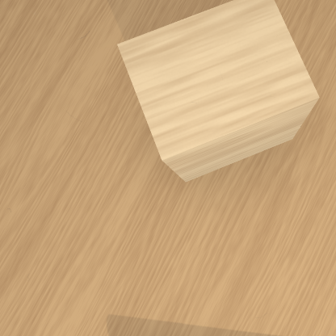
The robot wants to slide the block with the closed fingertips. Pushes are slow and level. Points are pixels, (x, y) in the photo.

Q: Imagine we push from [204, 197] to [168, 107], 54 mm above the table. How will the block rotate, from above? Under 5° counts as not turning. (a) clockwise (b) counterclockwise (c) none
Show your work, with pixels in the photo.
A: In the photo, it goes mostly up.
The center of mass is at [220, 100]. Projected to the push's height, it's at [218, 87].
The push's line passes left of the center of mass.
Pushing up, left of the center of mass, turns it clockwise.
Answer: a
